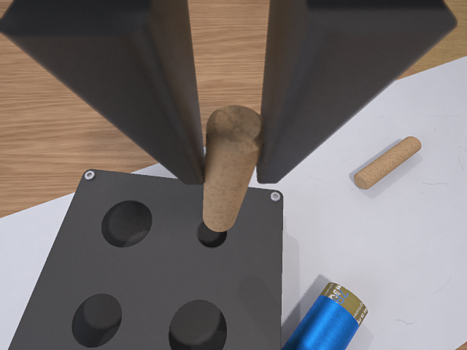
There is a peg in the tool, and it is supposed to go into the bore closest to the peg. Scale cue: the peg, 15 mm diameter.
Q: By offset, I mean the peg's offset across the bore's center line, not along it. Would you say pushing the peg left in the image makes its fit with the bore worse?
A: No

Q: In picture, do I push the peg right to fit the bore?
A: No

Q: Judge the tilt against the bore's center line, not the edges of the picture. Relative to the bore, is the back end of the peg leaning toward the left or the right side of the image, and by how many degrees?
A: Toward the right side, 3.7 degrees

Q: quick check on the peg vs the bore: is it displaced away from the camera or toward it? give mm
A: toward the camera, 4 mm

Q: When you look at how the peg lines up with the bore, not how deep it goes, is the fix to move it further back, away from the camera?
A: Yes

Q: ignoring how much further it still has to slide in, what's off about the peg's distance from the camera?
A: it's too close
